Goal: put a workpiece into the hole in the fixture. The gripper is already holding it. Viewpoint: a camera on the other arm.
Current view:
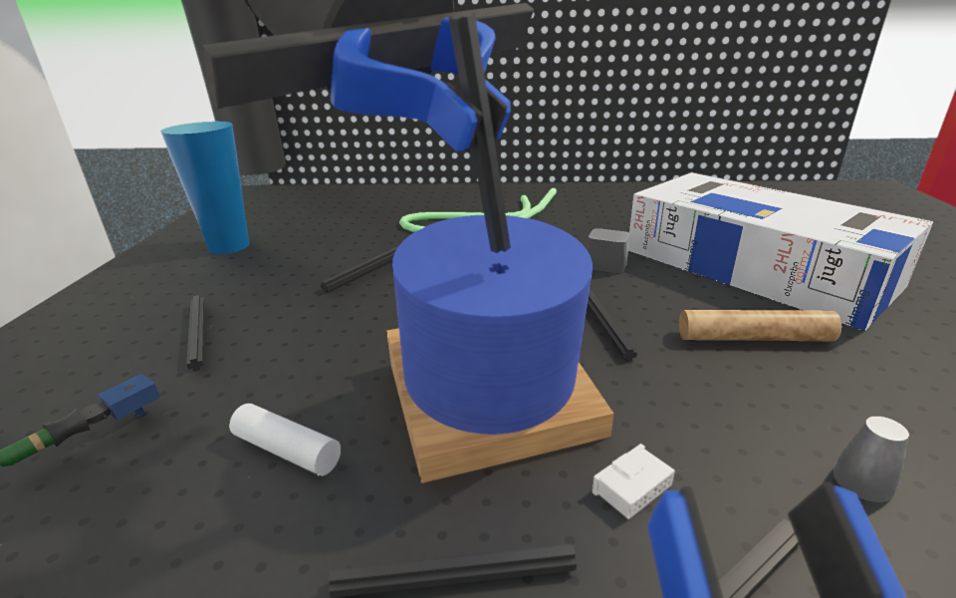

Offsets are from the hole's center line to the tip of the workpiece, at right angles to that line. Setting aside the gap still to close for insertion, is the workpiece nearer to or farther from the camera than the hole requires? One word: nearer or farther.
nearer

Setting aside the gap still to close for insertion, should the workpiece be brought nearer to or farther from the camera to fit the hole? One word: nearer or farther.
farther

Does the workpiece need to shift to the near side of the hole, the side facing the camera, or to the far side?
far

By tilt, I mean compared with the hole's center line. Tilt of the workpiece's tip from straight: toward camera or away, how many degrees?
Away, 4°

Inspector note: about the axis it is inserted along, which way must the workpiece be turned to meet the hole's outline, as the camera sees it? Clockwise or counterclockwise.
clockwise

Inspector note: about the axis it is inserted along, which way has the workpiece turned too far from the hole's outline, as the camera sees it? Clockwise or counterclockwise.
counterclockwise

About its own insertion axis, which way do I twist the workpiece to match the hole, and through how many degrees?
Clockwise, through 31 degrees.

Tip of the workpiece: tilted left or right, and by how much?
Right by 10°
